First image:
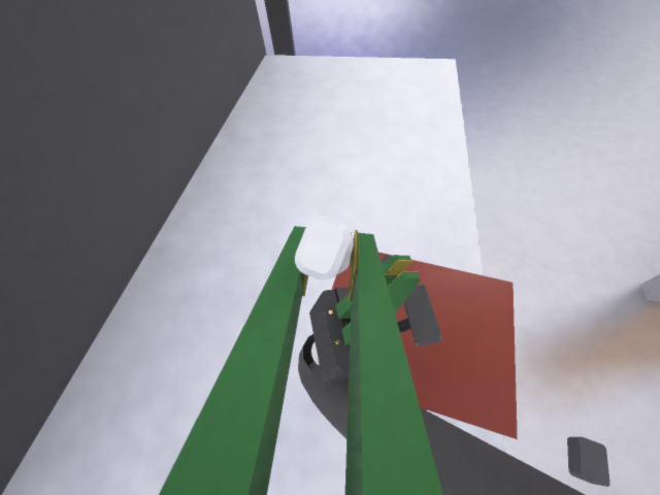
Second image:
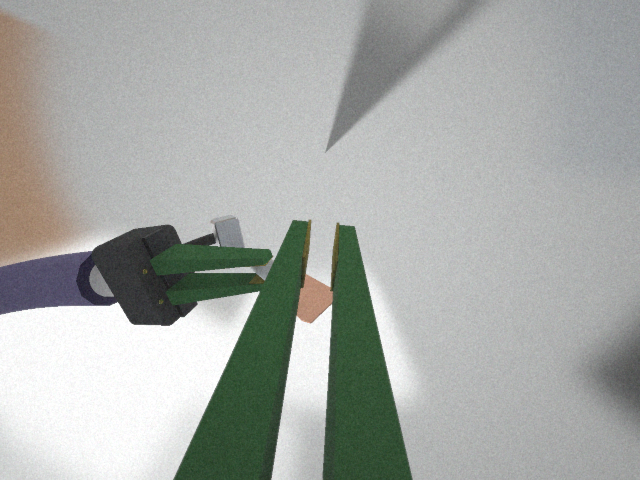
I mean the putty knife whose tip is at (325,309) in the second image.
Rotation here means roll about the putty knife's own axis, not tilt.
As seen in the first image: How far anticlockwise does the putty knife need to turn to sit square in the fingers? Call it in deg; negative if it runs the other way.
16
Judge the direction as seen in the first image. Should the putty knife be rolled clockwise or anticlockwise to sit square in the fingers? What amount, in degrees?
16 degrees anticlockwise
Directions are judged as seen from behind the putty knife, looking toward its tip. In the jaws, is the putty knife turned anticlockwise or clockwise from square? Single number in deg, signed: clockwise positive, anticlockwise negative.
16
